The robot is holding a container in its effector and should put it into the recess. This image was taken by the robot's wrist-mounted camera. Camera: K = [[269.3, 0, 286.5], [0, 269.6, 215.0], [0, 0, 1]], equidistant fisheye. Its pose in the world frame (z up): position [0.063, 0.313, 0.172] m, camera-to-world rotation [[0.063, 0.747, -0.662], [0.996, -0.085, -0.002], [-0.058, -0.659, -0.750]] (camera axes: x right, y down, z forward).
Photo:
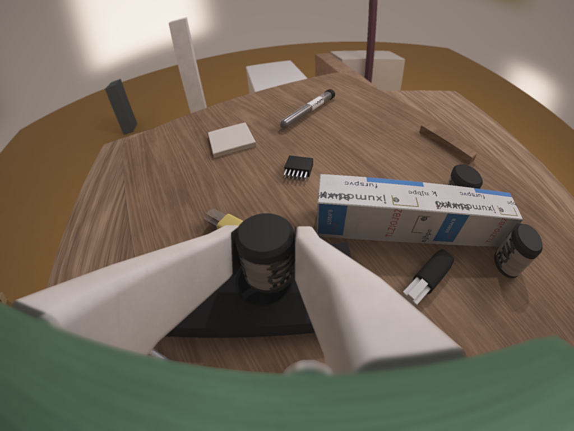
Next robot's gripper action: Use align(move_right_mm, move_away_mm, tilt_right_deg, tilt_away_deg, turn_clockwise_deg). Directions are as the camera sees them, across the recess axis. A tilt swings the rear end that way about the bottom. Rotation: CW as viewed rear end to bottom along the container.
align(-4.5, -1.5, -3, -3, 0)
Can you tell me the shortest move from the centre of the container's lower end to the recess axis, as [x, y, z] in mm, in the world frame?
[2.4, -4.2, 0.0]
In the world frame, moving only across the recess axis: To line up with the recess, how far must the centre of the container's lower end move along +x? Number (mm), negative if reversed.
+2
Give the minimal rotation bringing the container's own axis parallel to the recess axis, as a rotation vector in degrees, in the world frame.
[2, 4, 0]
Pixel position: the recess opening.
[262, 280]
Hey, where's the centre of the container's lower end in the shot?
[269, 273]
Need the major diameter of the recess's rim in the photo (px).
51 px
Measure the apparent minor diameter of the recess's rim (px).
45 px
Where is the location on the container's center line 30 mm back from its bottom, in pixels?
[264, 237]
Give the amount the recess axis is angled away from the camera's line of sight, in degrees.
29°
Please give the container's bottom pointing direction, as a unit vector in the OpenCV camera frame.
[0.02, 0.71, 0.70]
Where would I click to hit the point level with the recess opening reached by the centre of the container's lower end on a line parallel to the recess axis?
[270, 276]
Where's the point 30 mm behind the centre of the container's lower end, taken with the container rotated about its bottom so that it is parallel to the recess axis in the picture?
[262, 241]
